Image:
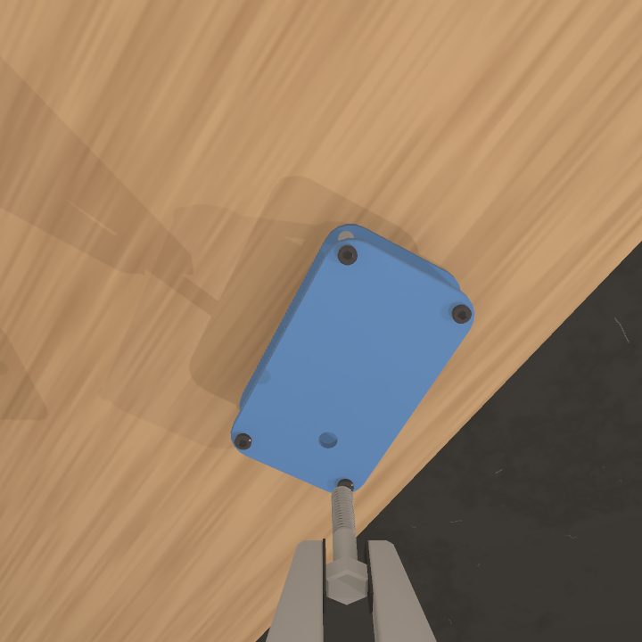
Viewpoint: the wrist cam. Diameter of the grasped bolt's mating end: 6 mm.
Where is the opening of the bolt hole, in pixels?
(327, 440)
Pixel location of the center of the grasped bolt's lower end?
(341, 494)
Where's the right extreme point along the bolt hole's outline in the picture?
(337, 440)
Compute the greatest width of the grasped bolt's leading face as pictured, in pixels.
21
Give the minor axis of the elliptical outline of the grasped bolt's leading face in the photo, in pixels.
17
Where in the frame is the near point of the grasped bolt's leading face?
(341, 485)
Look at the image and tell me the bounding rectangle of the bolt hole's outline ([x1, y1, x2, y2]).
[318, 432, 337, 448]
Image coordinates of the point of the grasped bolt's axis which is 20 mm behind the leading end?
(344, 550)
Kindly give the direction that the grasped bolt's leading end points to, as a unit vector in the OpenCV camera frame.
[0.00, -0.38, 0.92]
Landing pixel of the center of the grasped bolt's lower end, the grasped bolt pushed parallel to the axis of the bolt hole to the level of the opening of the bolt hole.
(340, 431)
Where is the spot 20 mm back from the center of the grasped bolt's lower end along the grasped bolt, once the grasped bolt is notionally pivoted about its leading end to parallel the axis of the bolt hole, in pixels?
(343, 549)
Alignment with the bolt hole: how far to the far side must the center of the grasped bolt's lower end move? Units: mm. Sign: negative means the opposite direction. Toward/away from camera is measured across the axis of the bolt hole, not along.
3.4
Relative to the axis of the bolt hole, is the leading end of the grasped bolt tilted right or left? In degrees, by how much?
1 deg left
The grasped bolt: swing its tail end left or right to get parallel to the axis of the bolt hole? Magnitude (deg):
1 deg left
